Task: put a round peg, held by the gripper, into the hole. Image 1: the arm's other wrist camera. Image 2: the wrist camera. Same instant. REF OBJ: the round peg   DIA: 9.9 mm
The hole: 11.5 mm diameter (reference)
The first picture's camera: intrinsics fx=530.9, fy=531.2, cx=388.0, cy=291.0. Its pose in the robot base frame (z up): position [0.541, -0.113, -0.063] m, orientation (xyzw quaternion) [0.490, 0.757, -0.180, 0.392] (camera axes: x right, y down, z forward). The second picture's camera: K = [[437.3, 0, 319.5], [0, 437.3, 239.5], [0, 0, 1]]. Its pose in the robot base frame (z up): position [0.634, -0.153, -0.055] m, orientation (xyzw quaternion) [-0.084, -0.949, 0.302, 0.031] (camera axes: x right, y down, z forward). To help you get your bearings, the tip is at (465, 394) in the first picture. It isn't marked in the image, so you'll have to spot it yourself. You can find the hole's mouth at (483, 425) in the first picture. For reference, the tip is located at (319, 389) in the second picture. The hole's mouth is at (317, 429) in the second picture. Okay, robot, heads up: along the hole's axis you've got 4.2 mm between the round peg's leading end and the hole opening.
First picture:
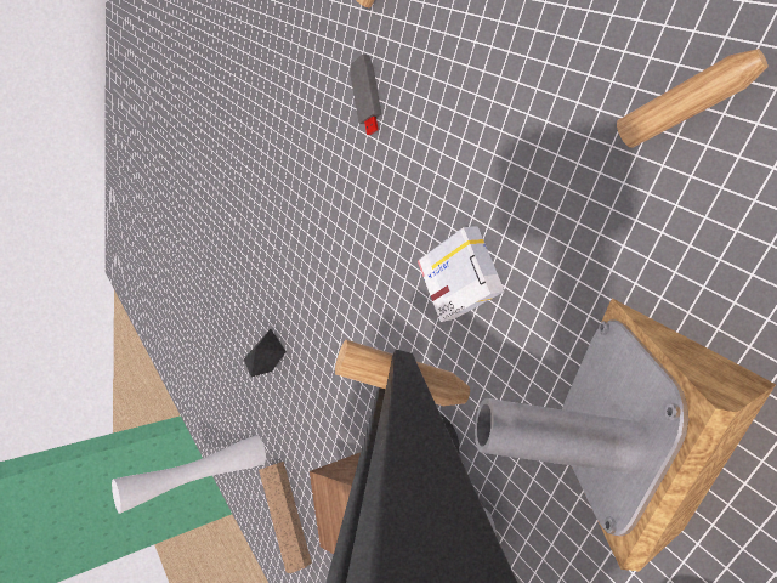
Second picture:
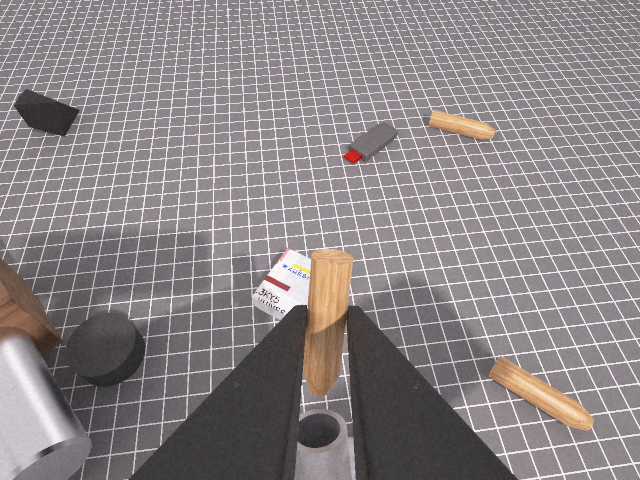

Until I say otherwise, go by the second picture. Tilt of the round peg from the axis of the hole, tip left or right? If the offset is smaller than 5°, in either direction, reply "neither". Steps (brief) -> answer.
Tip at (319, 389)
30 mm back along its center line: (329, 287)
If it were straight, that would be at (307, 287)
The difference has a component of 21.9 px right
At about 4.11 px/mm, that's 21.9 / 4.11 = 5.3 mm
Its tail end leans asin(5.3 / 30) = 10° that way, so its tip points left
=> Left

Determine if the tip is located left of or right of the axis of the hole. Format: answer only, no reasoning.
Right

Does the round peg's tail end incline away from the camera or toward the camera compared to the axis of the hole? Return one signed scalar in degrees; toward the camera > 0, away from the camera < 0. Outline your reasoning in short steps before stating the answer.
Tip at (319, 389)
30 mm back along its center line: (329, 287)
If it were straight, that would be at (307, 287)
The difference has a component of 1.1 px toward the camera
At about 1.79 px/mm, that's 1.1 / 1.79 = 0.6 mm
Its tail end leans asin(0.6 / 30) = 1° that way, so its tip points away from the camera
=> 1

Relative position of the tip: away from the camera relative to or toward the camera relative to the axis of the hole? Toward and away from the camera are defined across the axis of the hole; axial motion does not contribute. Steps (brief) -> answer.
The second picture: tip at (319, 389), hole at (317, 429)
The first picture: tip at (465, 394), hole at (483, 425)
Let g be the gap along the axis, d the offset away from the second picture's camera, and s the offset to the right in the second picture
s ≈ 1.8 mm
In the second picture it looks 9.7 mm out along the axis: 0.74 g + 0.68 d - 0.01 s = 9.7
In the first picture it looks -7.7 mm across the axis (down is positive): -0.66 d - 0.75 s = -7.7
Solving: g = 4.3 mm, d = 9.6 mm
=> Away

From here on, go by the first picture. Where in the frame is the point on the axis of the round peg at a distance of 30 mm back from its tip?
(369, 365)

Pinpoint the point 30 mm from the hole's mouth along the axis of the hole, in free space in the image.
(377, 409)

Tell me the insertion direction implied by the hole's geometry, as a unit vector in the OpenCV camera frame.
[0.98, 0.17, 0.13]

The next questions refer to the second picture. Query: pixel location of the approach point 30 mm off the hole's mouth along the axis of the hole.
(303, 324)

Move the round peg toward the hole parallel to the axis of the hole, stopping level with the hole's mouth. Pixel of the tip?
(320, 402)

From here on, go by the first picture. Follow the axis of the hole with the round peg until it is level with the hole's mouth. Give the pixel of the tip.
(479, 396)
